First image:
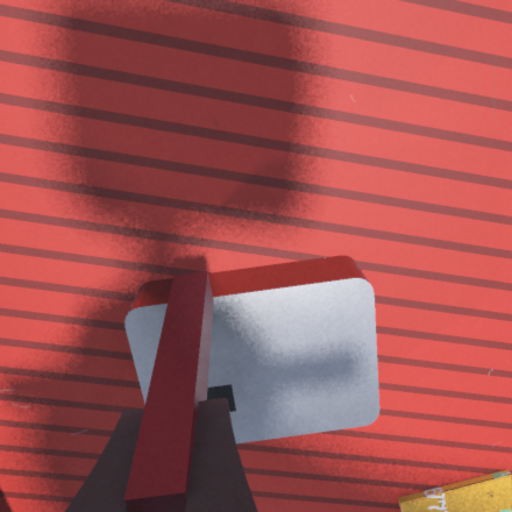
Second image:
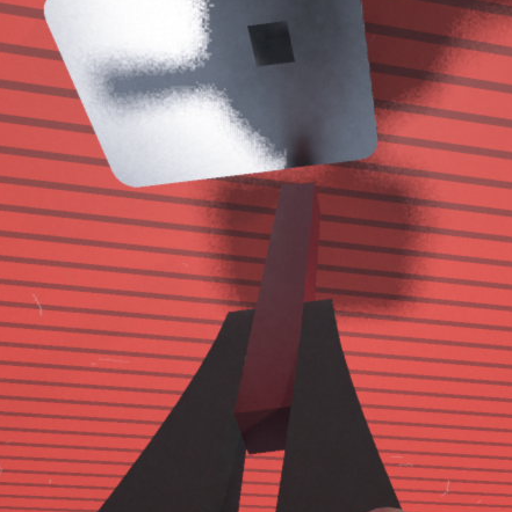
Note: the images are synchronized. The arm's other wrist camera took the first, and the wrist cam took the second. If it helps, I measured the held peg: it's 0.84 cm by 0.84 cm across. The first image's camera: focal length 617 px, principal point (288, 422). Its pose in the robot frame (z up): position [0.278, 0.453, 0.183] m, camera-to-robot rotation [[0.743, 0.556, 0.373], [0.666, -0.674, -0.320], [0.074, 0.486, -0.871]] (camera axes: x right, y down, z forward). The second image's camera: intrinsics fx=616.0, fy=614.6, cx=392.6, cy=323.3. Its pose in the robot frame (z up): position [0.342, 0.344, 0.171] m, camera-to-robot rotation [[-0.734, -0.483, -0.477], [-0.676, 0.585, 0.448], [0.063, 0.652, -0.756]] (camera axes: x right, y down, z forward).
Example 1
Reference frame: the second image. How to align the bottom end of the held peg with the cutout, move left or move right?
Left
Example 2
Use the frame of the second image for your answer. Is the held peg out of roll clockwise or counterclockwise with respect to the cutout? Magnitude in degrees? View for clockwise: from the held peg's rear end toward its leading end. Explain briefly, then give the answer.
Across its leading end, its midline runs from (284, 201) to (317, 197)
Matched to the cutout, that would run from (284, 201) to (317, 197)
So it's rolled about 0°
Final answer: 0 degrees
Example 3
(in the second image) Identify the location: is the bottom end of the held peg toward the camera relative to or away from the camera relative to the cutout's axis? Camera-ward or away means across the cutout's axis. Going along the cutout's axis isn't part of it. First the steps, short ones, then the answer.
The second image: leading end at (301, 199), cutout at (271, 44)
The first image: leading end at (194, 289), cutout at (218, 399)
Let g be the gap along the axis, d the offset away from the second image's camera, and s the offset to the right in the second image
s ≈ 12.6 mm
In the second image it looks 31.6 mm out along the axis: 0.3 g + 0.94 d - 0.13 s = 31.6
In the first image it looks -27.1 mm out along the axis: 0.45 g - 0.88 d - 0.13 s = -27.1
Solving: g = 7.7 mm, d = 32.9 mm
Final answer: Away
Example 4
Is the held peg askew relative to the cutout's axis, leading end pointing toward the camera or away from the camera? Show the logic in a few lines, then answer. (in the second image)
Leading end at (301, 199)
50 mm back along its center line: (286, 309)
If it were straight, that would be at (287, 330)
The difference has a component of 20.0 px toward the camera
At about 4.06 px/mm, that's 20.0 / 4.06 = 4.9 mm
Its rear end leans asin(4.9 / 50) = 6° that way, so its leading end points away from the camera
Final answer: Away
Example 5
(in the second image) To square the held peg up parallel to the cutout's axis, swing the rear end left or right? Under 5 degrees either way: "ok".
ok
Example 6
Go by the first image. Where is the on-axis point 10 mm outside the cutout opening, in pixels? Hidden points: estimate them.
(218, 416)
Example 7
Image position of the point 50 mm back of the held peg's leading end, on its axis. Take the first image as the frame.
(178, 397)
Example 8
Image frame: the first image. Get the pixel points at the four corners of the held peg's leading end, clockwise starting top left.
(173, 275), (207, 271), (213, 302), (180, 307)
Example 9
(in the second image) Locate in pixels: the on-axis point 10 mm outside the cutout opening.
(267, 58)
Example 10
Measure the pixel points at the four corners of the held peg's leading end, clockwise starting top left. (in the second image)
(281, 186), (314, 181), (320, 212), (288, 216)
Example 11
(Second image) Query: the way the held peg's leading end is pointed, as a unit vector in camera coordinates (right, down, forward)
[-0.07, -0.57, 0.82]
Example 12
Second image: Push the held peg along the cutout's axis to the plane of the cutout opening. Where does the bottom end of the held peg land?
(302, 184)
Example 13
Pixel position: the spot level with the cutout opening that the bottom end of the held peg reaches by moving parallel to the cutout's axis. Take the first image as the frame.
(195, 280)
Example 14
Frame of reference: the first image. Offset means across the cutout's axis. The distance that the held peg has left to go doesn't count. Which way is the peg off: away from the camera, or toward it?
toward
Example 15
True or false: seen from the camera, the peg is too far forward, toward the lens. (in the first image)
True
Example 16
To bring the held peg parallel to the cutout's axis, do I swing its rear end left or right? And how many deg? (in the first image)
Left, 1 degree
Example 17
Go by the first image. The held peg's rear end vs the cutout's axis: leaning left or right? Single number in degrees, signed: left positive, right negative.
-1
